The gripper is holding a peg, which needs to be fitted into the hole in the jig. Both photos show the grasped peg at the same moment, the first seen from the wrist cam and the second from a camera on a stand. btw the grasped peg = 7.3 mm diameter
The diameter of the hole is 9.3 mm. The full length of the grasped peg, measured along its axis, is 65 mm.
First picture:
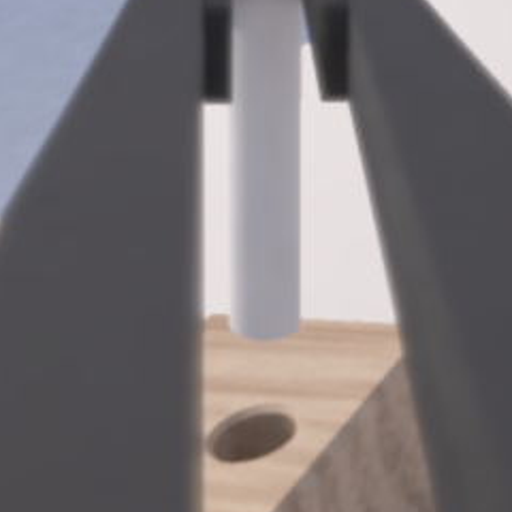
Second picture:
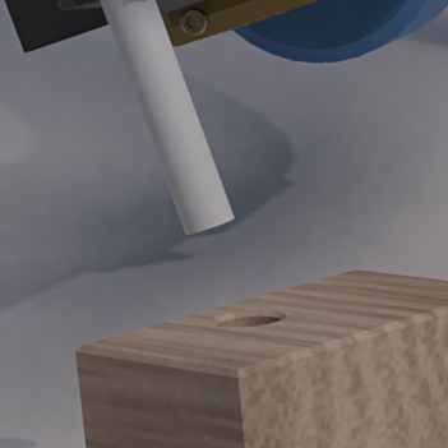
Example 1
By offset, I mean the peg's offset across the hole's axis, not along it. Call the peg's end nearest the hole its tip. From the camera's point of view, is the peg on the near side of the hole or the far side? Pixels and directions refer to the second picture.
The far side.

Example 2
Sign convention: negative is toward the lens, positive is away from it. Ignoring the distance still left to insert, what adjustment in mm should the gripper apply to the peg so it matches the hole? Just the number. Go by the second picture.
-3.8

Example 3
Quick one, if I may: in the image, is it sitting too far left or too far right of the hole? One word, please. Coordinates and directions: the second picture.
left

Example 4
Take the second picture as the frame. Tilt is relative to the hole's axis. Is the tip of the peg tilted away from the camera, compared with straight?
No

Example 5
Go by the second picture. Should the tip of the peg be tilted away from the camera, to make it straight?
Yes

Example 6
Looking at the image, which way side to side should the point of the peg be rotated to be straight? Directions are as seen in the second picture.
Left

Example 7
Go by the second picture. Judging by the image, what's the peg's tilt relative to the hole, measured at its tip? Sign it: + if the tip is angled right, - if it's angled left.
15°

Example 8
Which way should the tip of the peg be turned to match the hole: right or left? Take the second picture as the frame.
Left
